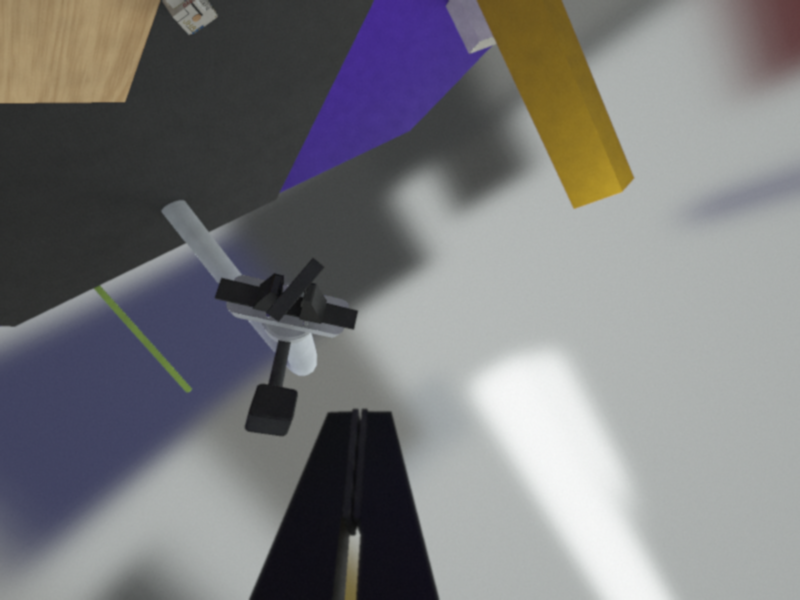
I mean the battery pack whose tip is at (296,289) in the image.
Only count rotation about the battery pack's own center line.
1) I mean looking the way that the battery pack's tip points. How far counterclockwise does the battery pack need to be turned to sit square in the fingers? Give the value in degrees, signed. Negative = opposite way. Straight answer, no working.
-25
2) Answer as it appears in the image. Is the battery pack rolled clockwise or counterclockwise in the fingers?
Clockwise
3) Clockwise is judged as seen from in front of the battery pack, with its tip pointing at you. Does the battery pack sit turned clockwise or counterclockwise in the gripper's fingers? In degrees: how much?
Clockwise, 25 deg
